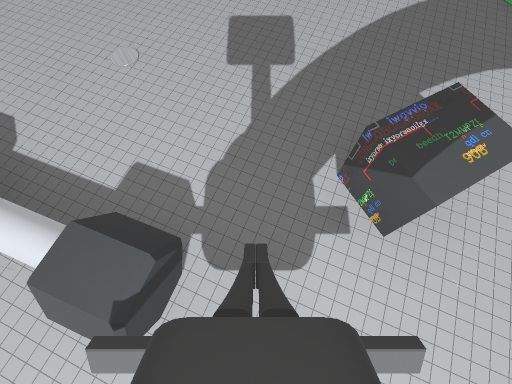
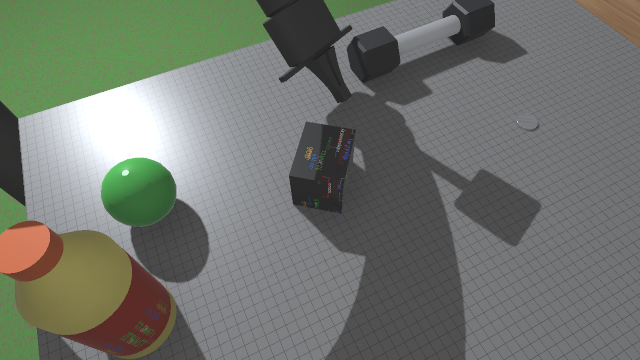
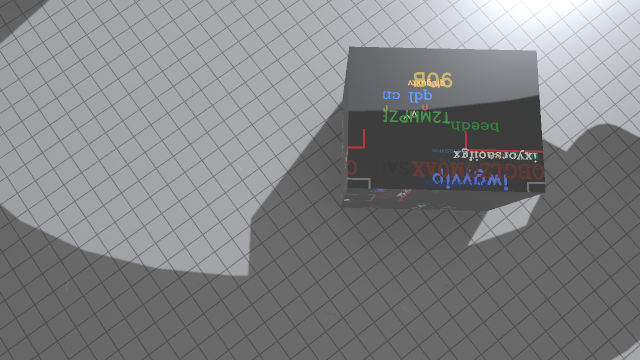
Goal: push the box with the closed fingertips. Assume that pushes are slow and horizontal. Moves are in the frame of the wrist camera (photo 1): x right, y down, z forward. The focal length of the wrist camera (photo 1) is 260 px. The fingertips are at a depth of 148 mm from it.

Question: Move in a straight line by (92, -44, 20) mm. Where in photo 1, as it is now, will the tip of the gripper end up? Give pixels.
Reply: (398, 180)

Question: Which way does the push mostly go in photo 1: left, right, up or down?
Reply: right

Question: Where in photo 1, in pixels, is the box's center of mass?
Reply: (418, 163)

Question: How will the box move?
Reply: It slides along with almost no turn.
